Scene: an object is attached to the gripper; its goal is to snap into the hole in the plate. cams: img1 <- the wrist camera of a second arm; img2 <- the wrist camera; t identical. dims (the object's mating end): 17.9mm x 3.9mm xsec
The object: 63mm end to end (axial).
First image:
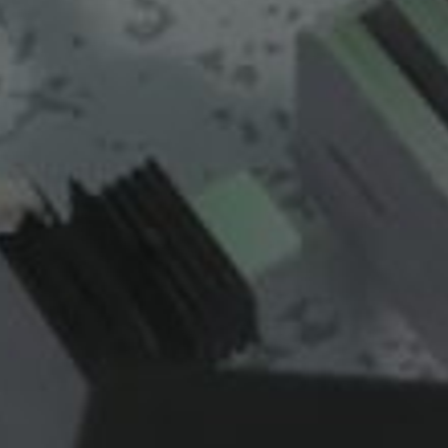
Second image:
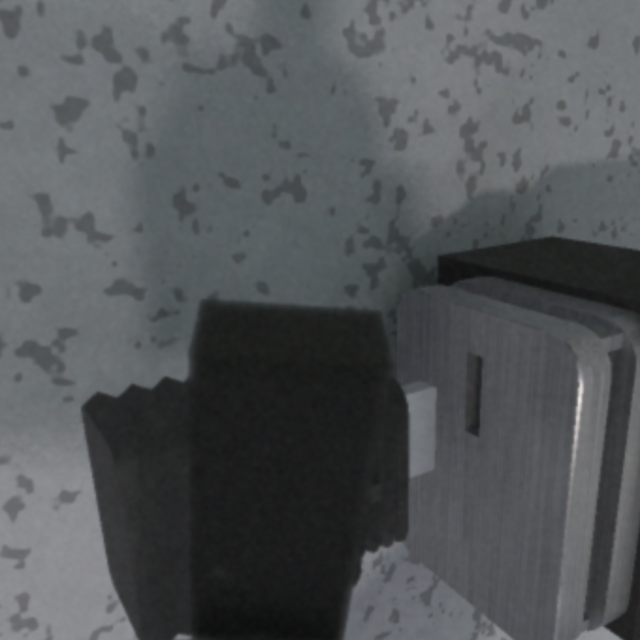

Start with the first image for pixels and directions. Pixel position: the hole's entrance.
(354, 178)
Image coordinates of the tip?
(274, 209)
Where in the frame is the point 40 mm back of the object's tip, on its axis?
(80, 329)
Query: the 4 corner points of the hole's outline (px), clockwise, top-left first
(325, 134), (385, 210), (384, 223), (324, 148)
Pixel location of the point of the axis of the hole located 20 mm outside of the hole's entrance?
(263, 235)
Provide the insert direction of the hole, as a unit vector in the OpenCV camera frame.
[0.82, -0.54, 0.19]
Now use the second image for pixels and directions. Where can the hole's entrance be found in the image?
(473, 395)
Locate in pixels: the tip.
(429, 425)
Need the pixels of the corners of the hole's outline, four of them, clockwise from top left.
(467, 351), (482, 357), (479, 437), (464, 430)
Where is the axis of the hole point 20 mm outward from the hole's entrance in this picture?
(398, 416)
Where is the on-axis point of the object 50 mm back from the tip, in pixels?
(191, 499)
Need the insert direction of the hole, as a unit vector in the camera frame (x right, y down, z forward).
[0.87, -0.20, 0.44]
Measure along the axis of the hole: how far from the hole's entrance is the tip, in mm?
17 mm
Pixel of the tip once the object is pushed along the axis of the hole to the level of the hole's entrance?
(495, 404)
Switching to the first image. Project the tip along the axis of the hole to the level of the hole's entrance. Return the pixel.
(355, 159)
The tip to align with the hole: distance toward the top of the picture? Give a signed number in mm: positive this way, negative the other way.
-3
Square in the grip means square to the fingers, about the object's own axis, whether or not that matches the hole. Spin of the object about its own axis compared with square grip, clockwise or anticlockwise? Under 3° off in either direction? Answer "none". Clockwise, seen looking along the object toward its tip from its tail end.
anticlockwise
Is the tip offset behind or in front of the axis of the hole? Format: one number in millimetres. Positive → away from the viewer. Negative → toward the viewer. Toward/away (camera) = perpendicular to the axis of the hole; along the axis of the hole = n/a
-6
